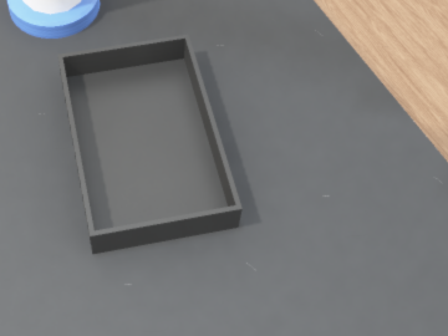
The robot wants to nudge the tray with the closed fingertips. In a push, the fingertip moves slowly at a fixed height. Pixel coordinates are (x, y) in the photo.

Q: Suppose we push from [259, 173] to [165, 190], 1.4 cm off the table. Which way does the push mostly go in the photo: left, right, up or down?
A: left

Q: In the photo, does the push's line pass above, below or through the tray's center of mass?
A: Below it

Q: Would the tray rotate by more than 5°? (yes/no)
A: yes
